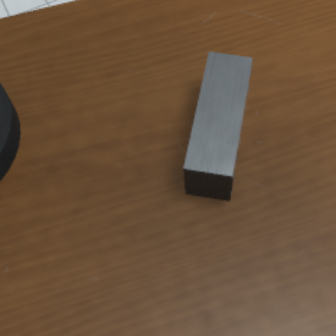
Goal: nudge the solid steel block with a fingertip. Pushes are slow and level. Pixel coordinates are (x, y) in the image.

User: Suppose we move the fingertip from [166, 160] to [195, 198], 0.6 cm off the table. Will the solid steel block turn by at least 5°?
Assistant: Yes.
